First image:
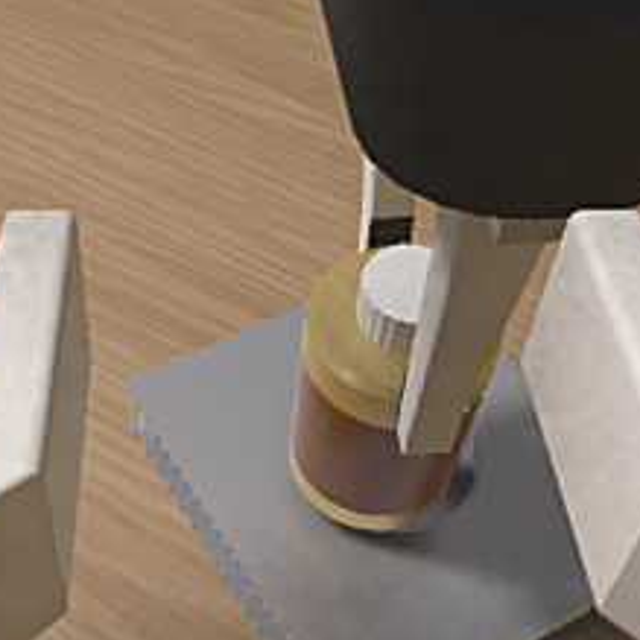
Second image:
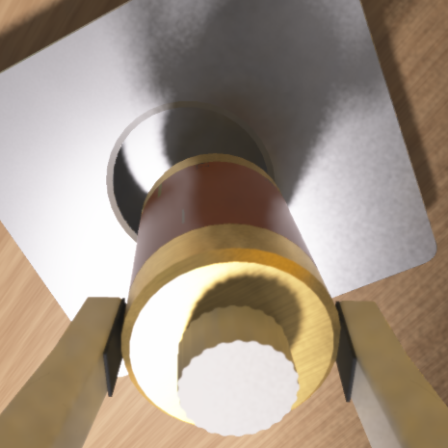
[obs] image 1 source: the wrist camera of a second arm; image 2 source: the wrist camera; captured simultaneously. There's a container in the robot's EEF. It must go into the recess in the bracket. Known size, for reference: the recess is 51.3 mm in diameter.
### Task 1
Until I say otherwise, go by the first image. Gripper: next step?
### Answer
Tilt the container's back end 5° away from the viewer, pivoting on its leading end. Move the container 5.4 mm to the right and 10.5 mm away from the viewer. Then slide it straight in.
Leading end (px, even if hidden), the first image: [369, 459]
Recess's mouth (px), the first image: [389, 452]
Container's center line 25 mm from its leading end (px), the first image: [380, 414]
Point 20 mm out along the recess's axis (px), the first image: [398, 412]
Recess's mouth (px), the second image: [190, 188]
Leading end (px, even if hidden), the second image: [214, 223]
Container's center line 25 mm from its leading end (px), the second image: [219, 258]
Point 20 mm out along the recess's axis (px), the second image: [185, 210]
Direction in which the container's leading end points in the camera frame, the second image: [-0.06, -0.48, 0.88]
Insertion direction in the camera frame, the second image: [0.03, -0.47, 0.88]
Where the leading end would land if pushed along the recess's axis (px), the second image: [214, 213]
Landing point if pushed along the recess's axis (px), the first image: [365, 476]
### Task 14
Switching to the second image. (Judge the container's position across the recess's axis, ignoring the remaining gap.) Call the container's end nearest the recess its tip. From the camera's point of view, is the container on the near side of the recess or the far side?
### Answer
The far side.
